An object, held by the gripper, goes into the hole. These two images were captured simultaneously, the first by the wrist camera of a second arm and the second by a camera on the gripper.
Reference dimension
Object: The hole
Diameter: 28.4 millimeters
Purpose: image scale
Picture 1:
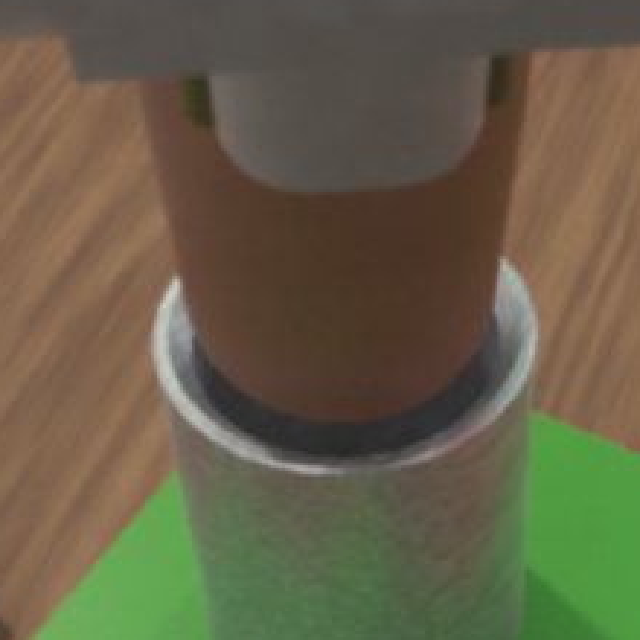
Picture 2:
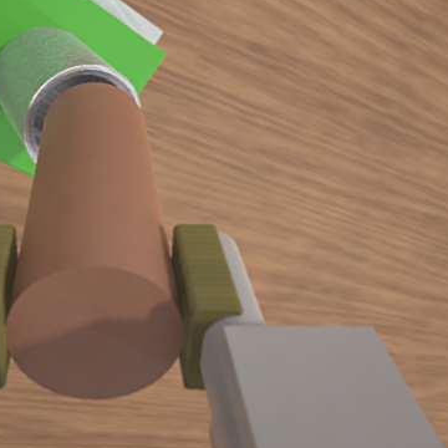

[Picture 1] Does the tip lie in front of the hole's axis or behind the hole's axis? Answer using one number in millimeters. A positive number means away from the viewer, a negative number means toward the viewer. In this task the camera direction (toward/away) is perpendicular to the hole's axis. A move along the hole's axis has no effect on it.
1

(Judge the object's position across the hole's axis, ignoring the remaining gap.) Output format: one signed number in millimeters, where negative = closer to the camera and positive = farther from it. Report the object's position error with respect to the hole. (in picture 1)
1

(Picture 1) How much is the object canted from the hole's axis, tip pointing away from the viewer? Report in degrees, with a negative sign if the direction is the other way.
19

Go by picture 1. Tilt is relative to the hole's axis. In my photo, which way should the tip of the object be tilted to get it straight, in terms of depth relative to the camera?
Toward the camera
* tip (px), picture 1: [340, 276]
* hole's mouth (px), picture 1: [345, 324]
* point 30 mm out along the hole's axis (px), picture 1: [325, 50]
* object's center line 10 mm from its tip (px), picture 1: [338, 222]
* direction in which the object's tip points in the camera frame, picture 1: [-0.07, 0.31, 0.95]
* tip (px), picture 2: [94, 131]
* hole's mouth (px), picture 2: [84, 125]
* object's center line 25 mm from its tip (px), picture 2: [94, 174]
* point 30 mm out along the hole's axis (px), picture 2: [124, 172]
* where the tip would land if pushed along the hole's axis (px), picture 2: [88, 124]
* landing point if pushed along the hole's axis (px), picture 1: [343, 315]
